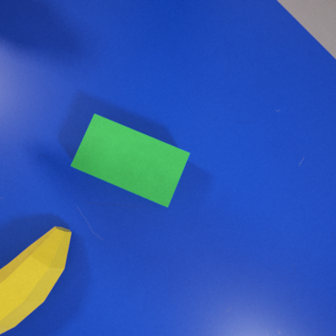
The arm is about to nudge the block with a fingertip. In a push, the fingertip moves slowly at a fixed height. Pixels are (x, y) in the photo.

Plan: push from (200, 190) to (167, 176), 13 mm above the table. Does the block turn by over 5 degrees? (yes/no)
no
